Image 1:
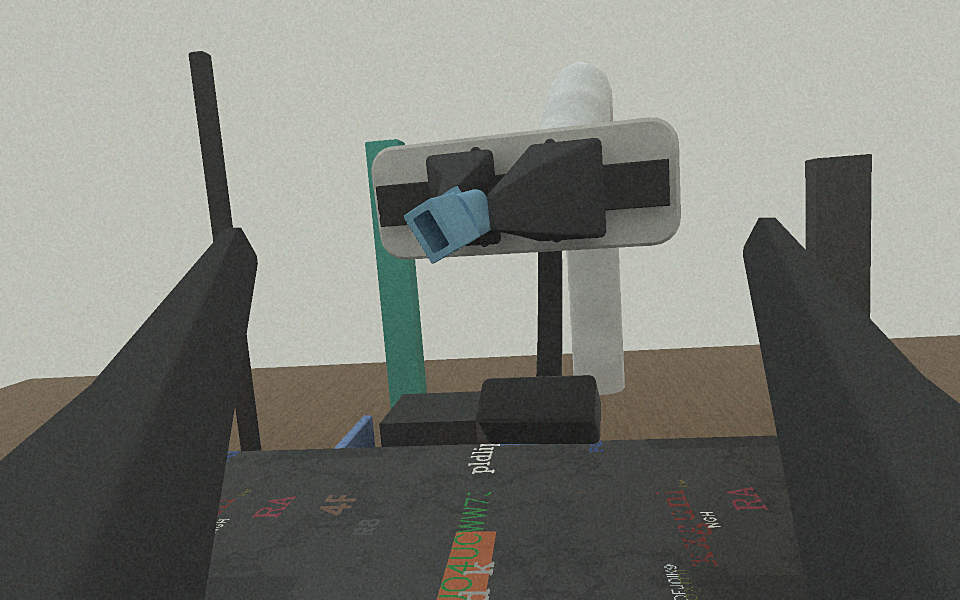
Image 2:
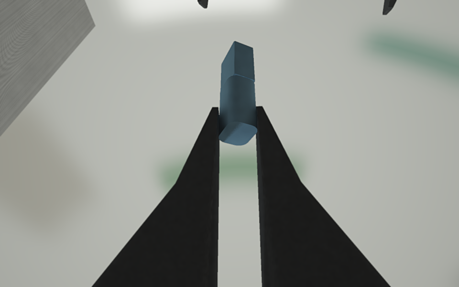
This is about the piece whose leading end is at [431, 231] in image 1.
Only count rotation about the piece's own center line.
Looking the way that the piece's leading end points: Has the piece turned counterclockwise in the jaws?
no
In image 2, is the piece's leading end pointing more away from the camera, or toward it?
away
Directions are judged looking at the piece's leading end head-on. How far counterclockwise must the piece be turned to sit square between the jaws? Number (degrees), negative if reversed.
-26
